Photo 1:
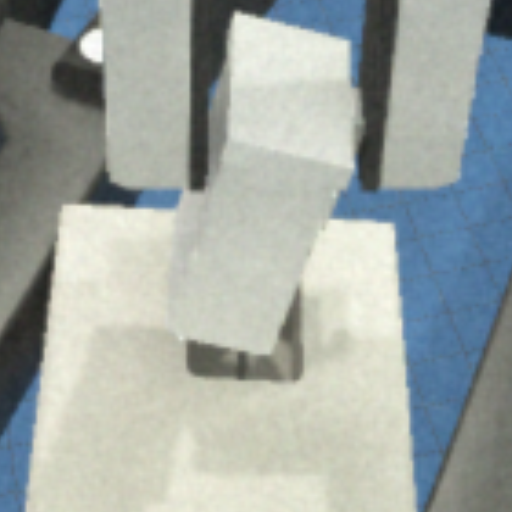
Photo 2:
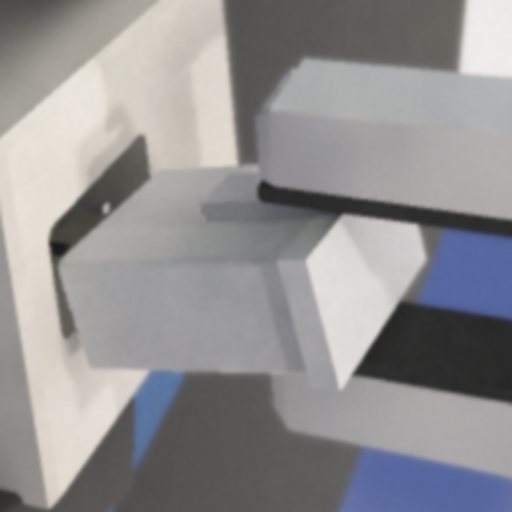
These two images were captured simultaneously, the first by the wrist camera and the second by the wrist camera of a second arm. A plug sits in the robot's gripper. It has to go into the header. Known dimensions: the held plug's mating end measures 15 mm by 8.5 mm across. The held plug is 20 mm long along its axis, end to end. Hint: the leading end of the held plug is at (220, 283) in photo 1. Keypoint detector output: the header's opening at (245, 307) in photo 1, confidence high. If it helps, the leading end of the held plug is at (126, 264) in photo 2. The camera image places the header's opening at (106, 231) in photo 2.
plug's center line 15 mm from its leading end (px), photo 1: (274, 135)
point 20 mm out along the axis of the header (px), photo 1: (266, 112)
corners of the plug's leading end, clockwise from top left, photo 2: (52, 262), (161, 166), (190, 265), (87, 373)
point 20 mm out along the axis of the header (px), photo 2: (369, 264)
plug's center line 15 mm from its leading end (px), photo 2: (310, 260)
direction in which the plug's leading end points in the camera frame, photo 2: [-0.89, 0.11, 0.45]
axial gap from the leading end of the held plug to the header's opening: 1.7 mm
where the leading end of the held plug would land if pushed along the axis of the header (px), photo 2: (105, 261)
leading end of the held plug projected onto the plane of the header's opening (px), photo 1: (219, 299)
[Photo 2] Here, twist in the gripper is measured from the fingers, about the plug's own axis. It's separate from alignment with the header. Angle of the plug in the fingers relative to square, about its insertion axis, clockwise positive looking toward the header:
+4°
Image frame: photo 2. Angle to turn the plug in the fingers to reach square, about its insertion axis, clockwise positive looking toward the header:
-4°
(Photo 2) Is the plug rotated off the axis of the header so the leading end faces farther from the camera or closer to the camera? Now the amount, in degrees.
farther, 10°
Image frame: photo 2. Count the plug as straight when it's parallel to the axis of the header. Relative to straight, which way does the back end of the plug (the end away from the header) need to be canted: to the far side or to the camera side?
Far side
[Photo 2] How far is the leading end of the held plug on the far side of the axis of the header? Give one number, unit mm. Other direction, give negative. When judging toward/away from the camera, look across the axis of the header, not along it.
0.6
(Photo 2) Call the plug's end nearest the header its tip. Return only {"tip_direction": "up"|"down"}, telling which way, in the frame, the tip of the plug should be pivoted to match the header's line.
{"tip_direction": "up"}
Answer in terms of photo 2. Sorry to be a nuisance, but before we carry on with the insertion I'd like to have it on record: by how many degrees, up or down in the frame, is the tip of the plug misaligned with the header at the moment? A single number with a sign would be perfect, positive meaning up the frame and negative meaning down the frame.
-7°
